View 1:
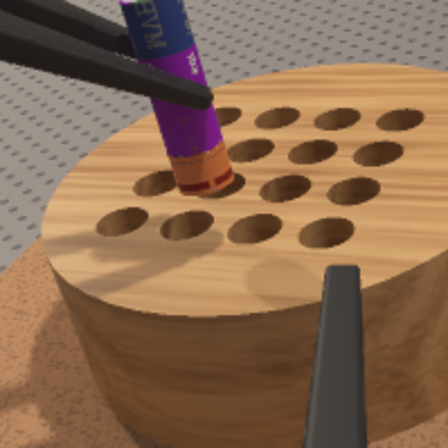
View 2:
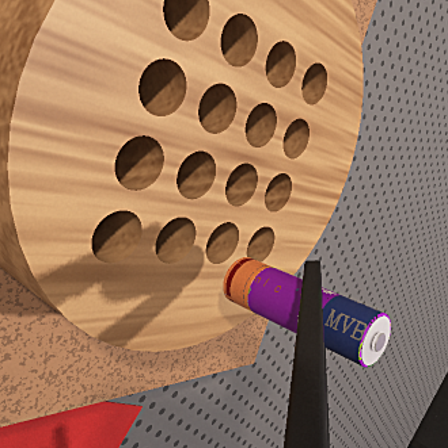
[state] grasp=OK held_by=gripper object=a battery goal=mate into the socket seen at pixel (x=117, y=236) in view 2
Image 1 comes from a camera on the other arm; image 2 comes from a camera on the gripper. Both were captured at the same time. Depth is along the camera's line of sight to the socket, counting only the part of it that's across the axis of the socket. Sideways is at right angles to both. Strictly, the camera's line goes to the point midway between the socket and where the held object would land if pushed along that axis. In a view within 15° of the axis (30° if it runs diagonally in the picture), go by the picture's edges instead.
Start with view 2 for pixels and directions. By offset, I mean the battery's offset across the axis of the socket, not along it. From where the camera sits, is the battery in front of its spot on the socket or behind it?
behind
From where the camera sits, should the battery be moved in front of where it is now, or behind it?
in front
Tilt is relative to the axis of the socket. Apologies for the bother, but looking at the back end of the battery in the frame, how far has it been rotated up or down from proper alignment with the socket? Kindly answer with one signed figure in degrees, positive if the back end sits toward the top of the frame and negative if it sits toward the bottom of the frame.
+3°
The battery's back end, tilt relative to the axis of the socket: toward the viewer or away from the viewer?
toward
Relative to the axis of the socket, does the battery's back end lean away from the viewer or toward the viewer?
toward
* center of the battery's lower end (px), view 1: (207, 184)
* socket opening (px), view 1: (122, 221)
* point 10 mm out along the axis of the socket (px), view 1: (111, 190)
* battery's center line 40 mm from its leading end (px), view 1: (161, 33)
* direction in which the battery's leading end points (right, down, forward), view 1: [0.20, 0.88, 0.42]
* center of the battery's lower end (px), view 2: (240, 279)
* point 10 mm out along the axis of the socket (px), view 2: (141, 250)
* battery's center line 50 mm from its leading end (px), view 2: (376, 340)
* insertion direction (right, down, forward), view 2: [-0.80, -0.32, 0.51]
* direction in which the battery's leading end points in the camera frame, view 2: [-0.78, -0.23, 0.58]
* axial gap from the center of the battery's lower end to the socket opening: 17 mm
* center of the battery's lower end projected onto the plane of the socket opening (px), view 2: (203, 259)
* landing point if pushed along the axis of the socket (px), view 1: (222, 239)
